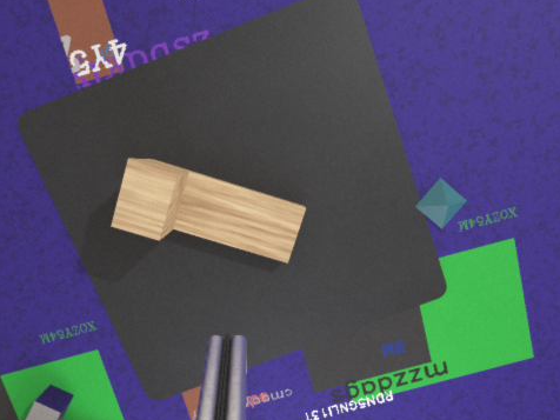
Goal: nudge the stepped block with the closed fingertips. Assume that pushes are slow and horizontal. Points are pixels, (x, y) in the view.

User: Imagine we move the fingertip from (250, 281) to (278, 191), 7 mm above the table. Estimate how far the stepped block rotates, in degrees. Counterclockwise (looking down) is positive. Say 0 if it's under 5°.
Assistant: 37
